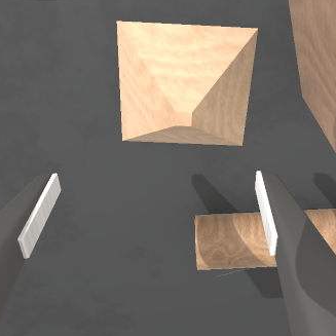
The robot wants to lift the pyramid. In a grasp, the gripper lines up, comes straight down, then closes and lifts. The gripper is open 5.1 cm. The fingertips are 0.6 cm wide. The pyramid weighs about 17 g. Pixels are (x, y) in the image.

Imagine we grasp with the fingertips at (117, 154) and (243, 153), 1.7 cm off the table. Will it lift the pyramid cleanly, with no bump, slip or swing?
No.
